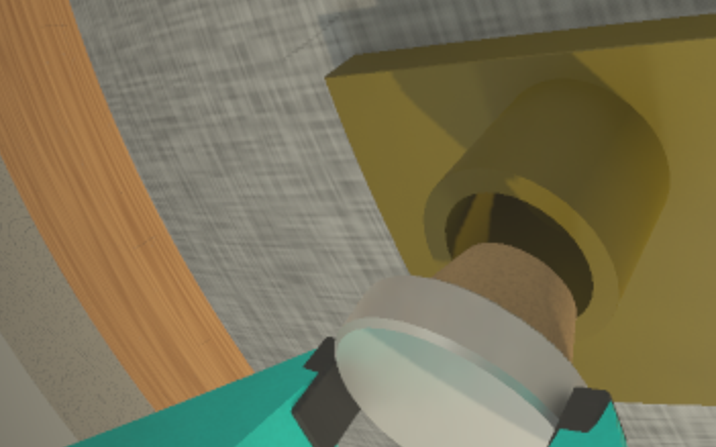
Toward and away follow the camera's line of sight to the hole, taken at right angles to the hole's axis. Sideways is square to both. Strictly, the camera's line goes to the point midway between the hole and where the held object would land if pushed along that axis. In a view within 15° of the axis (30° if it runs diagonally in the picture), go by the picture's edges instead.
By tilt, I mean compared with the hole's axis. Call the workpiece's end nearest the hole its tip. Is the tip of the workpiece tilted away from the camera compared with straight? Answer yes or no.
no
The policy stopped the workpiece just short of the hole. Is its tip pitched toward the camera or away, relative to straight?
Its tip is pitched toward the camera.
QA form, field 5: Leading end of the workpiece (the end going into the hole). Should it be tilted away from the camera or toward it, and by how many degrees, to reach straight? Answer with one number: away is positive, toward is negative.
3°
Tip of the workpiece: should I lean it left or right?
Right.
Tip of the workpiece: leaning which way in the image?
Left
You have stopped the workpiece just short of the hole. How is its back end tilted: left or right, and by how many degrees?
Right, 2°
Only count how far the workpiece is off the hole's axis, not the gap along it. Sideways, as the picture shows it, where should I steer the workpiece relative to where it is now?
Further left
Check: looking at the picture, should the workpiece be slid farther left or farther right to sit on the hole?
Farther left
